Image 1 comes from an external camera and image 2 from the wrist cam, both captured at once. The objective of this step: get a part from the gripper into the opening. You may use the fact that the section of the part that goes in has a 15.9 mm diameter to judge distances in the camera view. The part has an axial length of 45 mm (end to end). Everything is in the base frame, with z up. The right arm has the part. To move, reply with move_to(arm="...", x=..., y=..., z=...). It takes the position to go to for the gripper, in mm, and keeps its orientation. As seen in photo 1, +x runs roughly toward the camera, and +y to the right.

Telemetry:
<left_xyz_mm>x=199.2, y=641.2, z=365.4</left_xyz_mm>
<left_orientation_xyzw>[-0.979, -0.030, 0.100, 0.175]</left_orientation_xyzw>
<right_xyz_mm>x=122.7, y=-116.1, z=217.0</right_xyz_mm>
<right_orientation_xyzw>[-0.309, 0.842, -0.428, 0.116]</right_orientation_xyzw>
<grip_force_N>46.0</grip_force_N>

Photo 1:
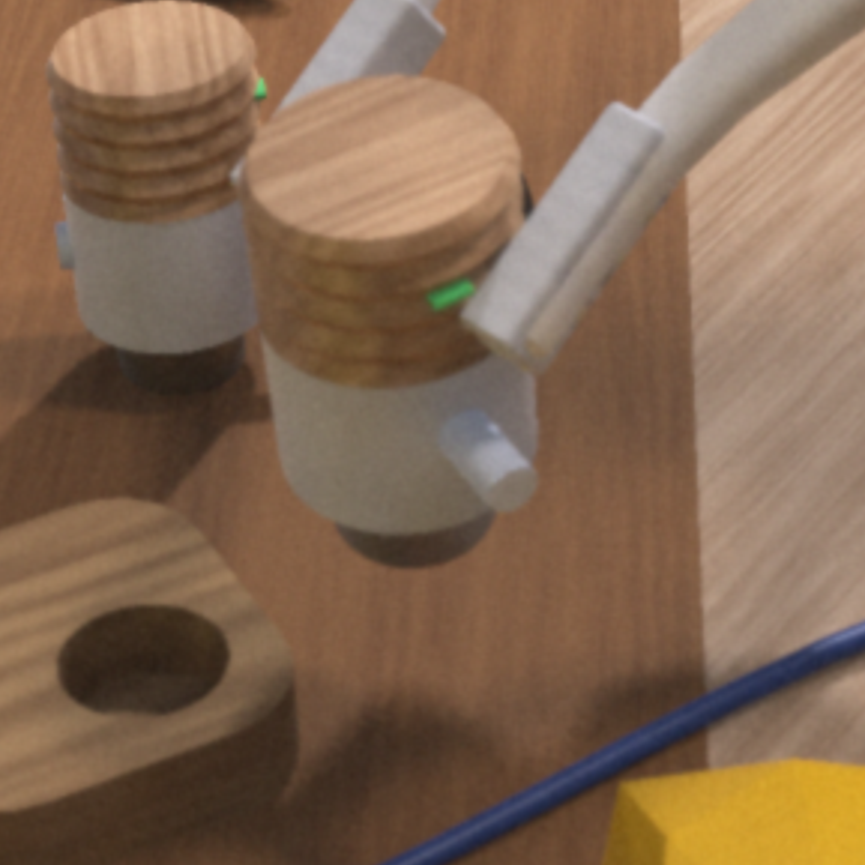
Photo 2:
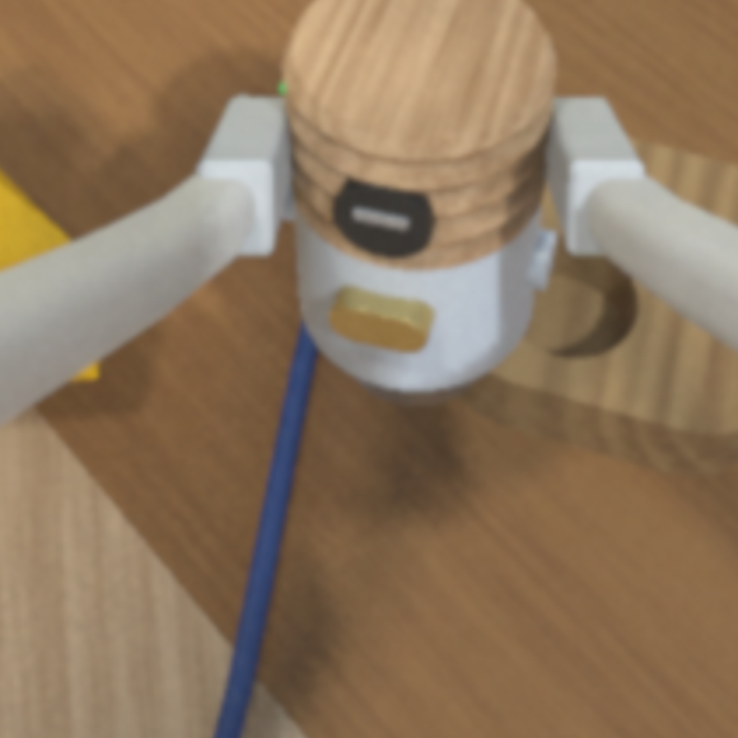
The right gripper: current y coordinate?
-116.1 mm
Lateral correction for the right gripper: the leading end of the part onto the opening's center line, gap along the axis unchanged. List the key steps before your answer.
Now at x=122.7, y=-116.1, z=217.0
Move by x=-4.4, y=-28.5, z=0.0
x: 122.7 - 4.4 = 118.3
y: -116.1 - 28.5 = -144.6
z: 217.0 + 0.0 = 217.0
Final answer: move_to(arm="right", x=118.3, y=-144.6, z=217.0)
